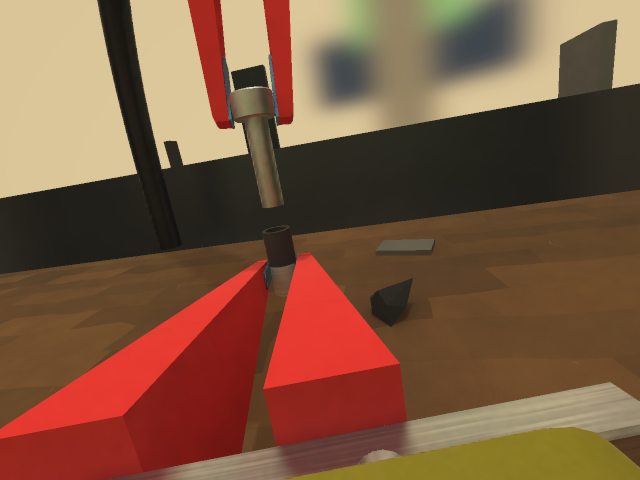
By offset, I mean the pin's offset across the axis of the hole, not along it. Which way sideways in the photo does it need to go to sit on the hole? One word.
left
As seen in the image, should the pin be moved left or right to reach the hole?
Left
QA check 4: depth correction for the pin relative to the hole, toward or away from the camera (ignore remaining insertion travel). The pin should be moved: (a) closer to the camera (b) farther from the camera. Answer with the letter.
b
